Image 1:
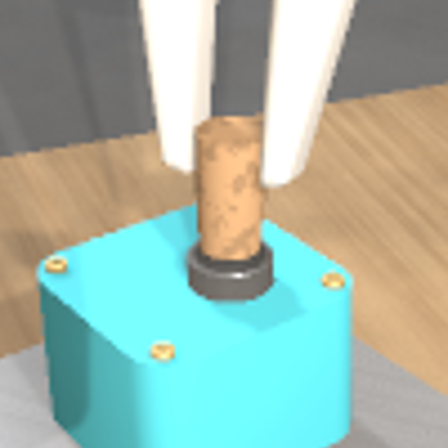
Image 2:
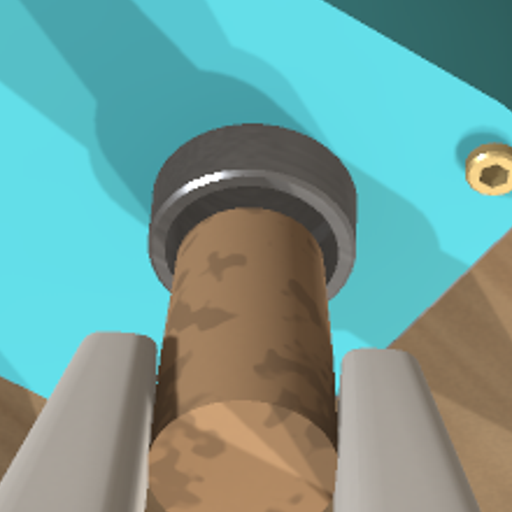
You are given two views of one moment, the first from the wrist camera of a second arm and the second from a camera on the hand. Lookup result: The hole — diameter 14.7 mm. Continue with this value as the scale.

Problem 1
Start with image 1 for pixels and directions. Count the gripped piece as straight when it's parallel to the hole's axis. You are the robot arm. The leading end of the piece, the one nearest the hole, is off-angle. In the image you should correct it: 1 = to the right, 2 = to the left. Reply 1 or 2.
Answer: 1
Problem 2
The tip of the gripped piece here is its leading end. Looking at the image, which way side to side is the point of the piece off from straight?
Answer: Left
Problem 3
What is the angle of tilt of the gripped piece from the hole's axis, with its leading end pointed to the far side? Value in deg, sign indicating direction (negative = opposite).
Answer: -2.4
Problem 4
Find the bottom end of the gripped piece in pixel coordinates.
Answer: (229, 245)
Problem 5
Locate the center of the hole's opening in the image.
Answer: (230, 252)
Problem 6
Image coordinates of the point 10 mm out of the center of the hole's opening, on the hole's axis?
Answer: (229, 209)
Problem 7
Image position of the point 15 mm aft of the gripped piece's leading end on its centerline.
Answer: (231, 177)
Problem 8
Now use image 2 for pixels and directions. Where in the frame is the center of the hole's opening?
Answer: (251, 252)
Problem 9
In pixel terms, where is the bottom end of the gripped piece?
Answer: (249, 266)
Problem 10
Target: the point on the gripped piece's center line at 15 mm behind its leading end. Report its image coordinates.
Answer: (245, 385)
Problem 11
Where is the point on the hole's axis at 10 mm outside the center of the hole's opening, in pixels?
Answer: (245, 334)
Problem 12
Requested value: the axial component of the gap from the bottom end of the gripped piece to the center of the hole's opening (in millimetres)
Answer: 1.7
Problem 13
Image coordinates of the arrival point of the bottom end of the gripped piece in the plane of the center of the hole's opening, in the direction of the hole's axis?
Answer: (250, 252)
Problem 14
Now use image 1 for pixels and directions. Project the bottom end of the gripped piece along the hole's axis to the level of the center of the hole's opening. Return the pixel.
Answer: (229, 252)
